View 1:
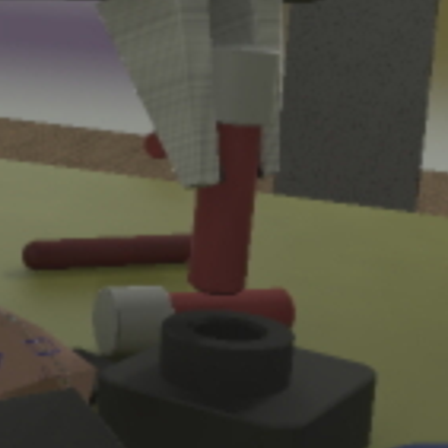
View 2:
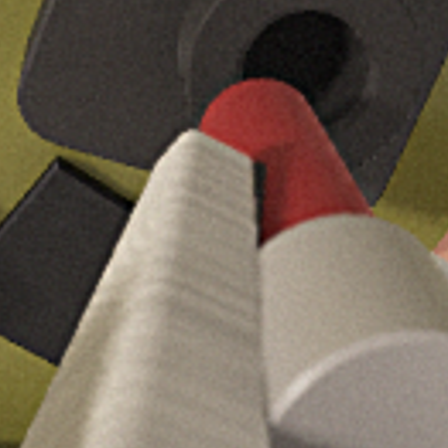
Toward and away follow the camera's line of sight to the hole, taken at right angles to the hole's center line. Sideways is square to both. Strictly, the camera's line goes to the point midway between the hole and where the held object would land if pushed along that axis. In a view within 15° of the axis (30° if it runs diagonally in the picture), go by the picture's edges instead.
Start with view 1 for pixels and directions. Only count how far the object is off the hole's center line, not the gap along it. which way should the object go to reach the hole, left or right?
right
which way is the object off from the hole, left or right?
left
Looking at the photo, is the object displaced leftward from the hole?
Yes
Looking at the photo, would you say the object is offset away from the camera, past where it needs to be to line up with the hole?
Yes
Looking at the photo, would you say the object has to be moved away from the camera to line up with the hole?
No
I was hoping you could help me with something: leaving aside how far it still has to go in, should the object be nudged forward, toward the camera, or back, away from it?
forward
